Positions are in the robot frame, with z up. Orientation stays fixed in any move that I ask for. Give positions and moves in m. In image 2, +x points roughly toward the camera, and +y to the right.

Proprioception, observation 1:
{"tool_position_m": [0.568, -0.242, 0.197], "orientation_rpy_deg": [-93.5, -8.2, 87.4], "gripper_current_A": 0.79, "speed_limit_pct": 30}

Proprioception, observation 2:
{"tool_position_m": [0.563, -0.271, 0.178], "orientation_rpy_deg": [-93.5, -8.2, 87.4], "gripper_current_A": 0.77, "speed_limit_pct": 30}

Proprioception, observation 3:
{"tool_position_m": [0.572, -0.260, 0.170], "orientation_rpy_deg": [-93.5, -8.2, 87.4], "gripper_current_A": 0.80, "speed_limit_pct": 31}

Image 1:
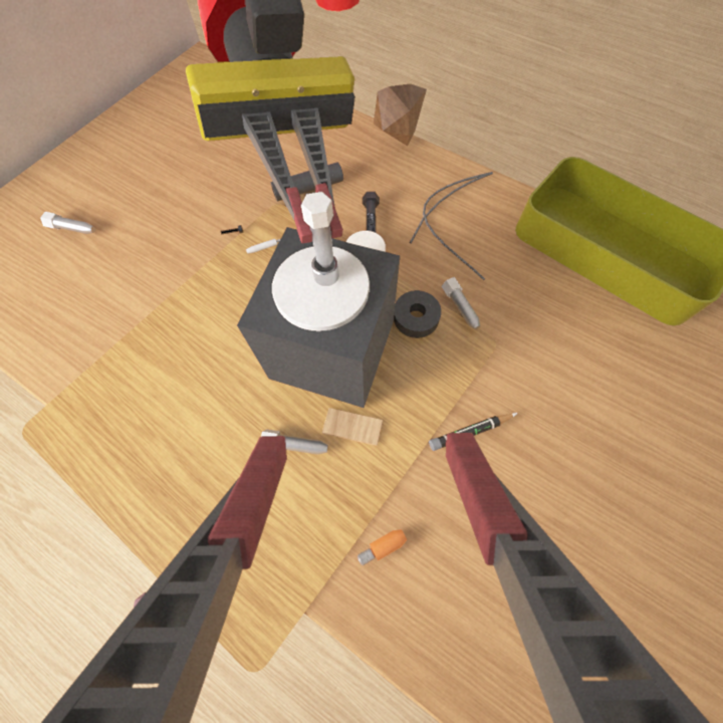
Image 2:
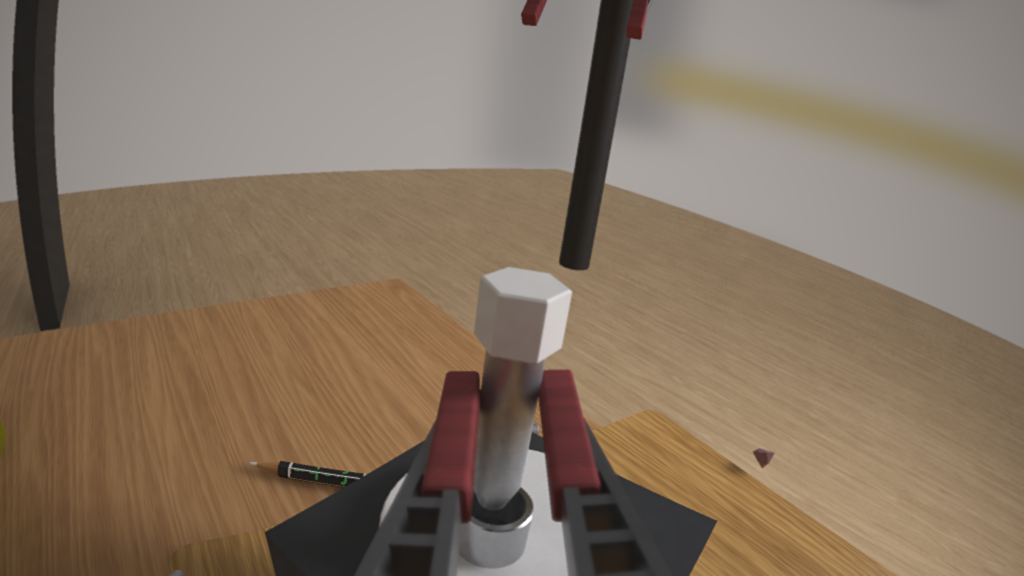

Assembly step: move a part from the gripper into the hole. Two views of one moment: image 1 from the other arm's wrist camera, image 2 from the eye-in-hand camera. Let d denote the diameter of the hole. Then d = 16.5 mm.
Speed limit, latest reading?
31%
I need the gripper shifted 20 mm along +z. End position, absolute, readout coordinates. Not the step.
[0.572, -0.260, 0.190]
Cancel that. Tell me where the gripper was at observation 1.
[0.568, -0.242, 0.197]
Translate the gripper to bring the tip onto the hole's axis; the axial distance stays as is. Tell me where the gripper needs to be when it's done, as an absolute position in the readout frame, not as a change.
[0.573, -0.259, 0.170]
